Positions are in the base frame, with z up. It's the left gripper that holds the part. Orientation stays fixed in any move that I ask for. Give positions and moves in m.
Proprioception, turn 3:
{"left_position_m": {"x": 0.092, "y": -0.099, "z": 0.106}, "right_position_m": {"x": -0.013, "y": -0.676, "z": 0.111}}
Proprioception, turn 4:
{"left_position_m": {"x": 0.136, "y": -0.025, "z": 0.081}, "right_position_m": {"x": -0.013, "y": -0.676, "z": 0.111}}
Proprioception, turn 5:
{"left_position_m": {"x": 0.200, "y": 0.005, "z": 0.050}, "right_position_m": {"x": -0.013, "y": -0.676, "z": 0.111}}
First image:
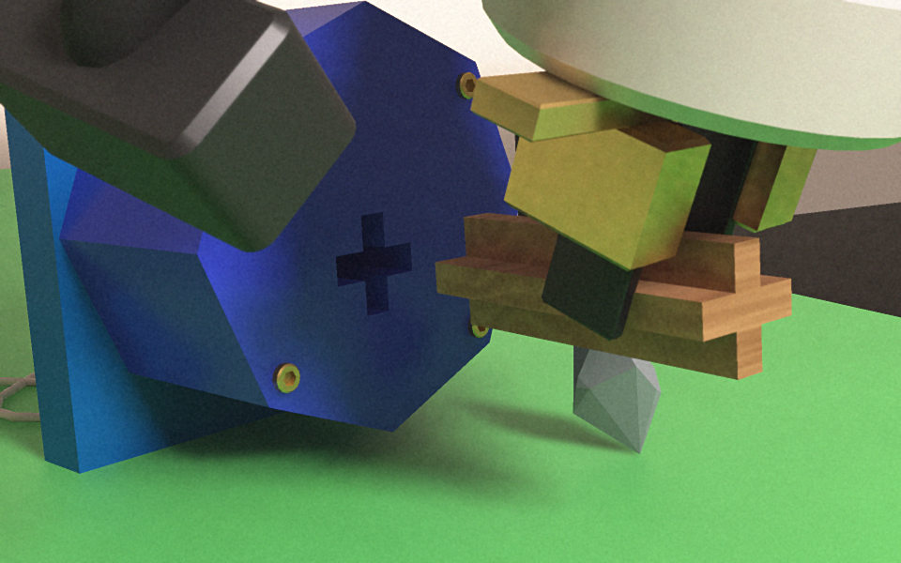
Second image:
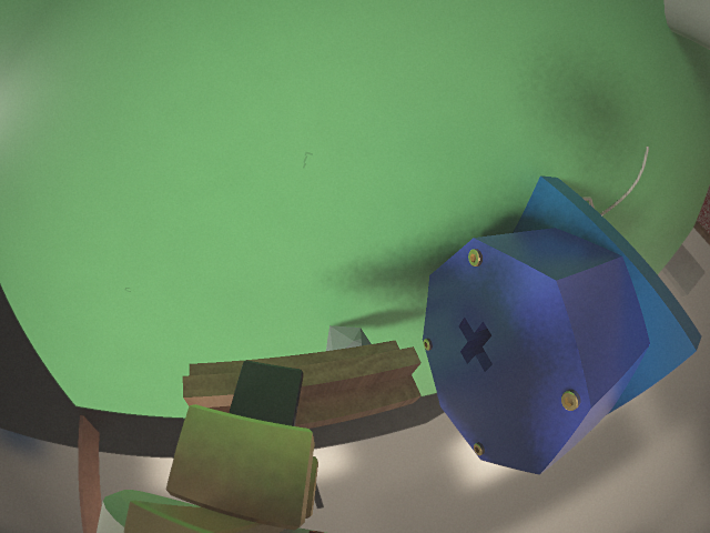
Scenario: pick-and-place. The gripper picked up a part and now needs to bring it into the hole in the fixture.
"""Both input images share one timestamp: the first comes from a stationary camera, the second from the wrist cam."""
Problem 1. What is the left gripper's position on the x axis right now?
0.200
